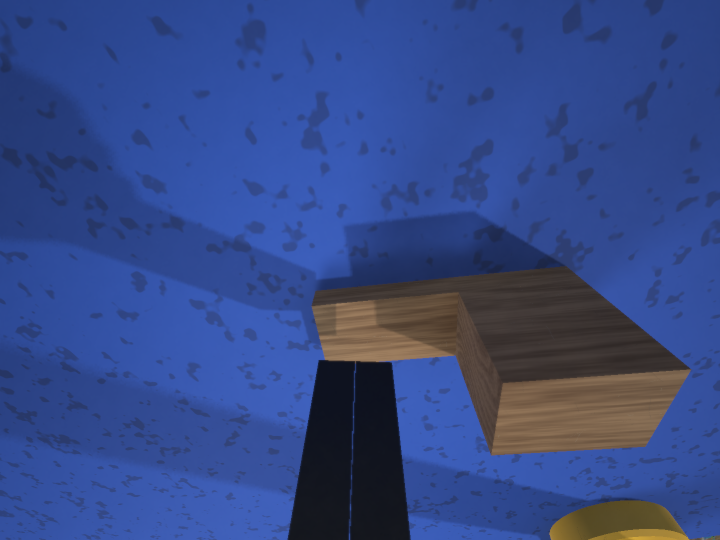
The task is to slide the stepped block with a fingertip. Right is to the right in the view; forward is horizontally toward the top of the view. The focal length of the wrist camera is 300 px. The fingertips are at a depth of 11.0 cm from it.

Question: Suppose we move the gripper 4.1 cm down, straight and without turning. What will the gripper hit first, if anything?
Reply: The stepped block

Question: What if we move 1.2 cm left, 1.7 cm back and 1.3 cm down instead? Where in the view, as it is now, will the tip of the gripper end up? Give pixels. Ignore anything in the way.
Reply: (327, 381)

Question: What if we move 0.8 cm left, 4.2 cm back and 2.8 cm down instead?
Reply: (342, 390)

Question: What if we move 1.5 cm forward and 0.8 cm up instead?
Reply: (353, 368)
